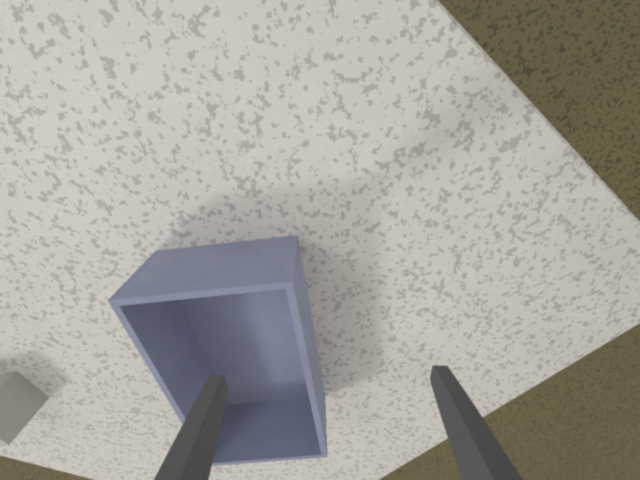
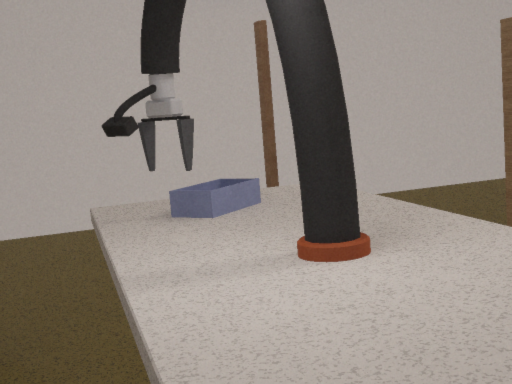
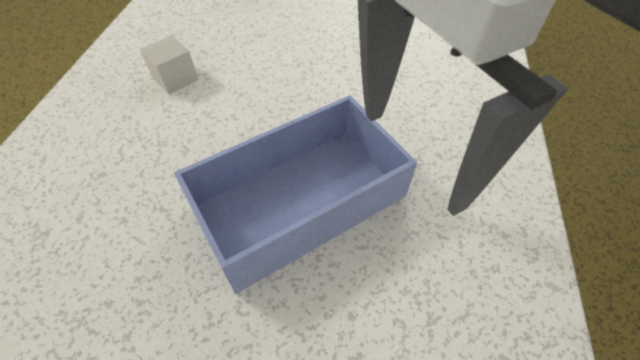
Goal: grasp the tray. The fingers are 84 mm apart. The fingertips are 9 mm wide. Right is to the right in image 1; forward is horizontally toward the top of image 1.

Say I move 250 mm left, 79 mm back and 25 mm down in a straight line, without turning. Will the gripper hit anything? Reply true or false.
false
